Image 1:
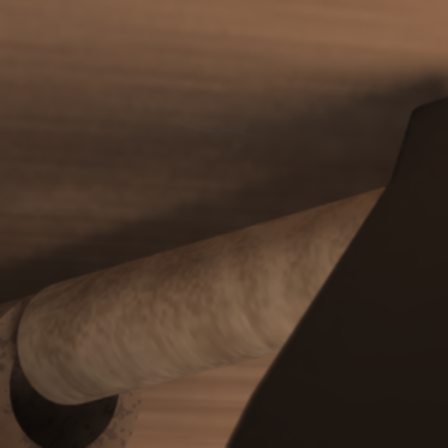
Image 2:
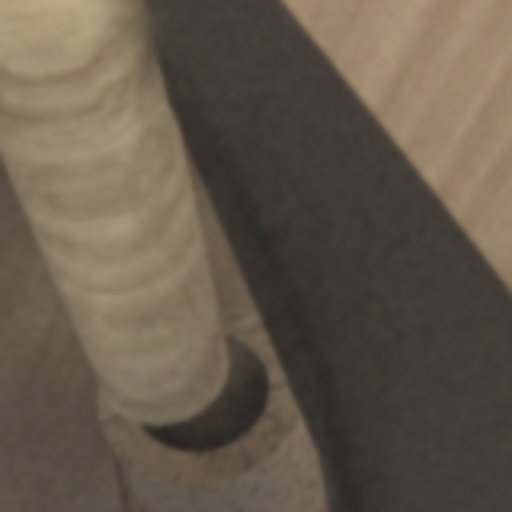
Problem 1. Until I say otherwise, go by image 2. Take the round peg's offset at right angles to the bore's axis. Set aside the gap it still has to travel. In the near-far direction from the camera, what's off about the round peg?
It's too far from the camera.
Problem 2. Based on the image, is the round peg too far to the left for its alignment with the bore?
Yes
